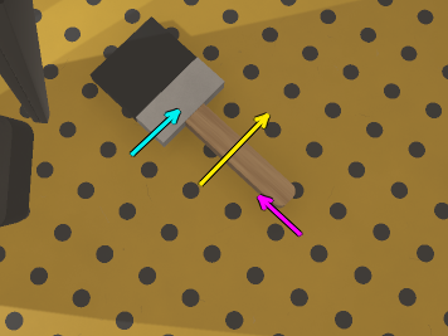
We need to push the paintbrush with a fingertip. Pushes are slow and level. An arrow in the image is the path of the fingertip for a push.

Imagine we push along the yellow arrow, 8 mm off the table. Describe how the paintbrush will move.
It slides, and turns counterclockwise by about 30° (seen from above).
